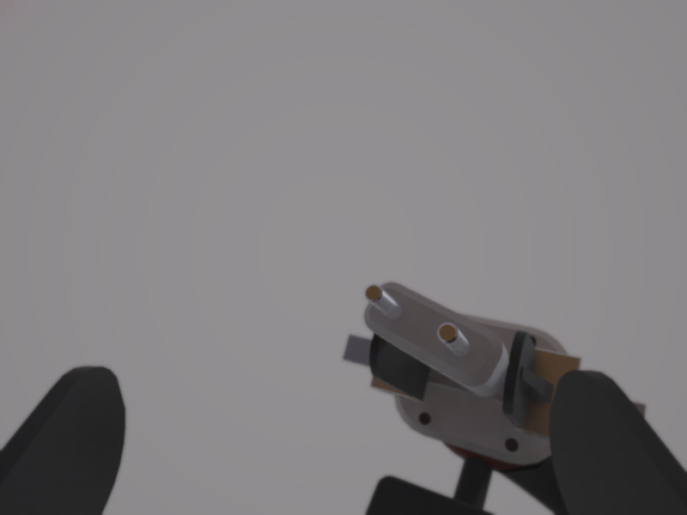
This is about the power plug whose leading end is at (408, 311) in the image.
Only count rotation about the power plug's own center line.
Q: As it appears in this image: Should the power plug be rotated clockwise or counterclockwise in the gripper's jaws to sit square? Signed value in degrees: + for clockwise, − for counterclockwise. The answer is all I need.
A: -16
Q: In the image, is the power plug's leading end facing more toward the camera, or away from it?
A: Toward
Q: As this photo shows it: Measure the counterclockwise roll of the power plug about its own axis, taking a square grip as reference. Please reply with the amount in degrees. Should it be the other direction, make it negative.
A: -16
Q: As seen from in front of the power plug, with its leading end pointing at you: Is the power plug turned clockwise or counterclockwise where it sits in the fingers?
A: Clockwise
